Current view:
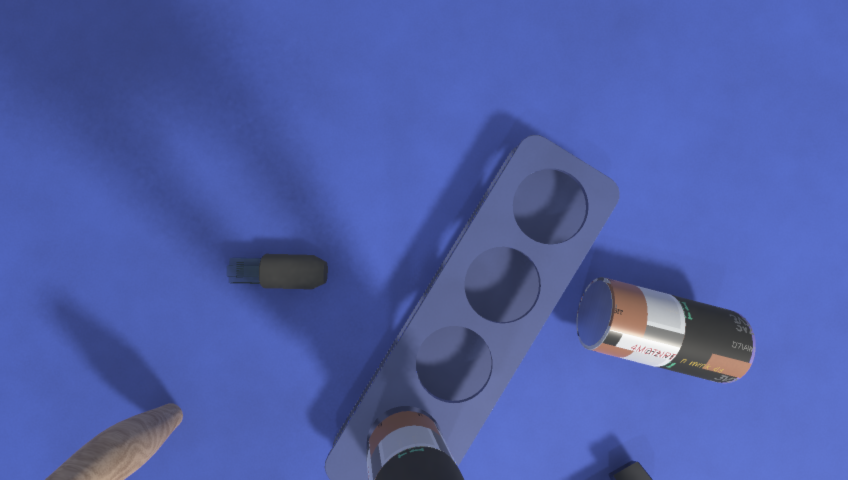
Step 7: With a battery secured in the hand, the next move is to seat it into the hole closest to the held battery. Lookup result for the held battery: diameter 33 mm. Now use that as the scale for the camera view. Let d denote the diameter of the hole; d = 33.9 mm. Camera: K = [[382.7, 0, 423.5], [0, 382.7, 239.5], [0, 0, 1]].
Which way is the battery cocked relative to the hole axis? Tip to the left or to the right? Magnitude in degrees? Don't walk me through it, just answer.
10° left
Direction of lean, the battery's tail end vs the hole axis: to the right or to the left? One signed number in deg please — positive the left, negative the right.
-10
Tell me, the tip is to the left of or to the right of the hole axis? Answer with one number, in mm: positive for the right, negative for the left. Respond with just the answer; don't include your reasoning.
0.1
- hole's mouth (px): (405, 444)
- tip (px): (405, 449)
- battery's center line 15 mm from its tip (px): (410, 469)
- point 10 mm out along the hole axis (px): (404, 457)
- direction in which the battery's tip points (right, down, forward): [-0.19, 0.03, 0.98]
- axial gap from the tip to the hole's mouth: 4.3 mm
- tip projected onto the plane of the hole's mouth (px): (405, 444)
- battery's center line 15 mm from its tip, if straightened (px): (404, 470)
